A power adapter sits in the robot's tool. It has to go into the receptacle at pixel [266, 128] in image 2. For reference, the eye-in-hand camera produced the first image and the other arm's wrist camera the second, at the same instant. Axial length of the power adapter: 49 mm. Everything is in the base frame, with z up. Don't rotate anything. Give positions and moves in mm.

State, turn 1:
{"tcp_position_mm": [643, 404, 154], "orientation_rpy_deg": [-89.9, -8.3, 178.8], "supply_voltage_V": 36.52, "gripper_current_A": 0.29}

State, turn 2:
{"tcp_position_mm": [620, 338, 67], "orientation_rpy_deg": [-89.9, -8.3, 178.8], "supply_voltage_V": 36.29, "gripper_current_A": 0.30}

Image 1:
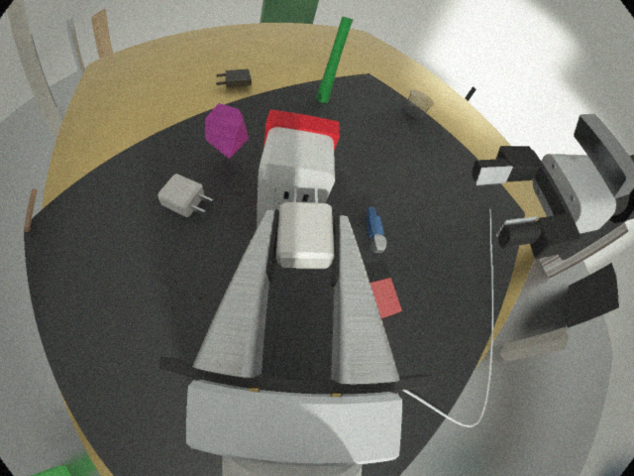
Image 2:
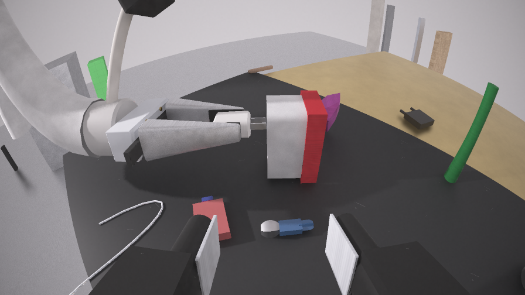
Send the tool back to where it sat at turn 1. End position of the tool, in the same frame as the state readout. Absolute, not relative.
[643, 404, 154]
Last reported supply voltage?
36.29 V
